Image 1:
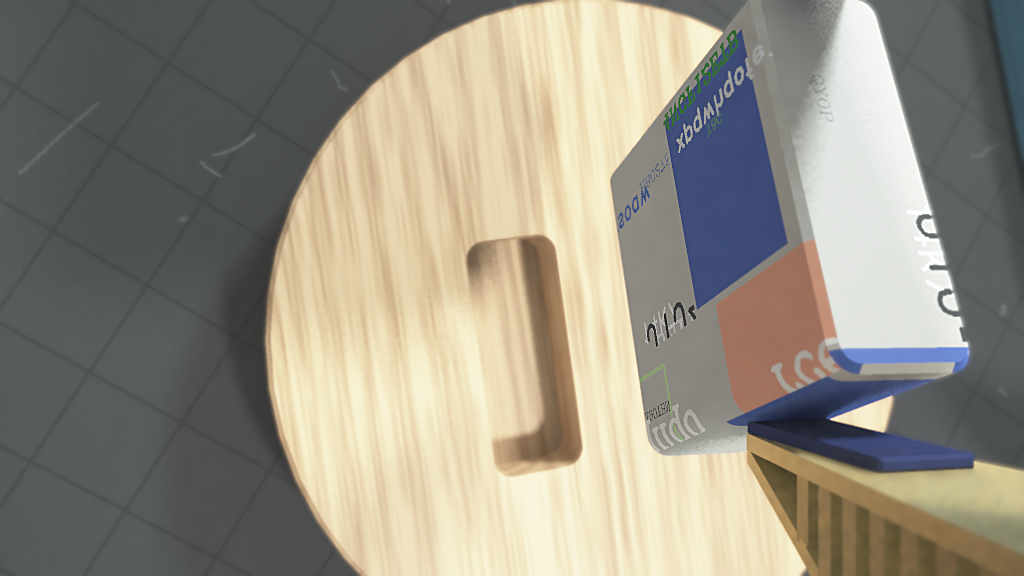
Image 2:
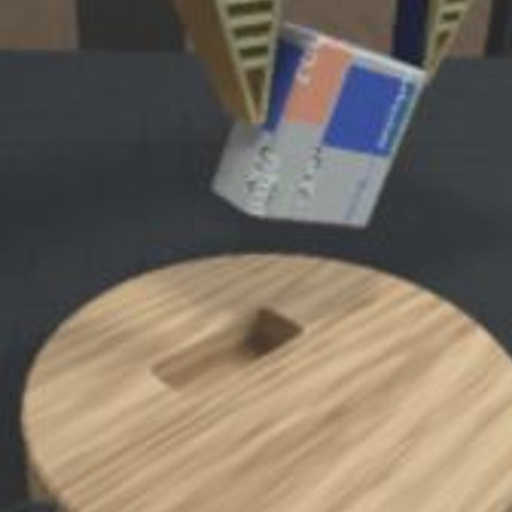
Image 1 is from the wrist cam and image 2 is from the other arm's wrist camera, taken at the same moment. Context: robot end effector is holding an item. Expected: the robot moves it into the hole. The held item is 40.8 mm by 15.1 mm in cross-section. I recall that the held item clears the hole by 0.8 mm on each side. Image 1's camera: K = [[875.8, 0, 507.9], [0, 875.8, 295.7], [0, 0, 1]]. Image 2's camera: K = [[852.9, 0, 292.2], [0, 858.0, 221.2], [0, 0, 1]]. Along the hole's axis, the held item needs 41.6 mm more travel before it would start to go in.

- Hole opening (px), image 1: (525, 355)
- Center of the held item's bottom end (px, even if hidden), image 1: (676, 305)
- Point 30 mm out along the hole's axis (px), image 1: (579, 368)
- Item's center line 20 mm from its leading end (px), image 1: (752, 246)
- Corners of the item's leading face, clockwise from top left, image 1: (611, 174), (697, 178), (747, 447), (652, 452)
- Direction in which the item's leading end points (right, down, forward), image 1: [-0.27, 0.35, 0.90]
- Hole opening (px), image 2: (230, 349)
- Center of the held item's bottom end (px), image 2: (291, 209)
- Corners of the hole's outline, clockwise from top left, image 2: (144, 369), (263, 305), (308, 330), (190, 401)
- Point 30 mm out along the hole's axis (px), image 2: (233, 246)
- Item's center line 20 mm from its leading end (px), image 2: (321, 129)
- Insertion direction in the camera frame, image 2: [-0.06, 0.89, 0.46]
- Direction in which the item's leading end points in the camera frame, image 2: [-0.35, 0.90, 0.25]
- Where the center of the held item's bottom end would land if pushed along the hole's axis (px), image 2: (282, 355)
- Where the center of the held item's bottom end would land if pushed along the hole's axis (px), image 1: (578, 303)

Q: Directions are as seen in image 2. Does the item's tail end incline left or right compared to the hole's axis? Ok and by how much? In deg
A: 17° right

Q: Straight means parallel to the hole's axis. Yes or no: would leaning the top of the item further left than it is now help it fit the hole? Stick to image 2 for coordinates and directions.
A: yes

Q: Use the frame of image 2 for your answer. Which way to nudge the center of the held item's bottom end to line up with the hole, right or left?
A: Left

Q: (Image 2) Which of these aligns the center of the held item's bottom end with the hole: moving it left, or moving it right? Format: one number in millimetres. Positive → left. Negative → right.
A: 13.4

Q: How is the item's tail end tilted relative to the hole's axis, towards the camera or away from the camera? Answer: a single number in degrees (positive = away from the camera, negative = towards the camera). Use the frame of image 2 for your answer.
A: 11

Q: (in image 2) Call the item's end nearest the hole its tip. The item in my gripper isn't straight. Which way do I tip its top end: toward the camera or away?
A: Toward the camera.

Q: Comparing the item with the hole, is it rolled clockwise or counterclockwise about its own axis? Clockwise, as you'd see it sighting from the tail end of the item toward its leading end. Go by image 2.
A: Clockwise

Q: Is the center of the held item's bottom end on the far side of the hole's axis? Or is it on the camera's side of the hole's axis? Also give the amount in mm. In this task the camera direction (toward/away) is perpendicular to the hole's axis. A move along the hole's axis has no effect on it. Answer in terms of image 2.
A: 2.0 mm to the camera's side
